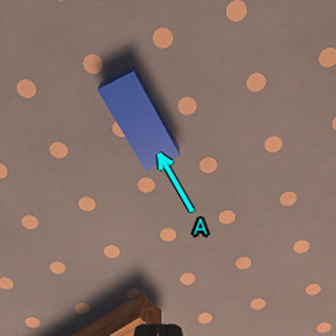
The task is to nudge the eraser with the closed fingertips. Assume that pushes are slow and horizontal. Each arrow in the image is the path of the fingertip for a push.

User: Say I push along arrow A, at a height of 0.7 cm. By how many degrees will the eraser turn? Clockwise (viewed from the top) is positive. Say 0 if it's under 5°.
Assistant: 0
